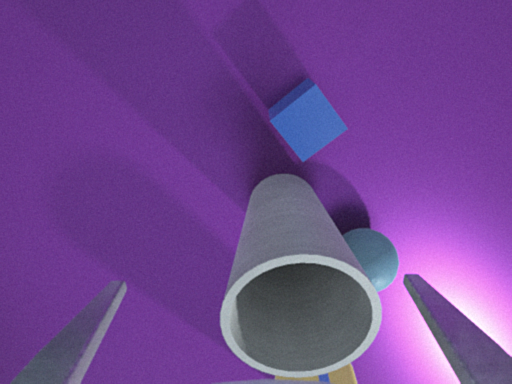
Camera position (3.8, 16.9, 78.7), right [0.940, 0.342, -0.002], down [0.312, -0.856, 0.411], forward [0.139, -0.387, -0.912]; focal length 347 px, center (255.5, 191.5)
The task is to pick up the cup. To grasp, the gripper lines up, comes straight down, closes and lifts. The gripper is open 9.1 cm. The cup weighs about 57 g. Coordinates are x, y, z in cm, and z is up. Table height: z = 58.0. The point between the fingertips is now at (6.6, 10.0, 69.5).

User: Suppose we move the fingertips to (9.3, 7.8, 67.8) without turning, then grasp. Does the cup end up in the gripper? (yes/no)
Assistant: yes

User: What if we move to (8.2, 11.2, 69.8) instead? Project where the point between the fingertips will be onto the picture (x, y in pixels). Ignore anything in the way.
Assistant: (325, 273)

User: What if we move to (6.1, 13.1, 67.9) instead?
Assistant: (283, 178)
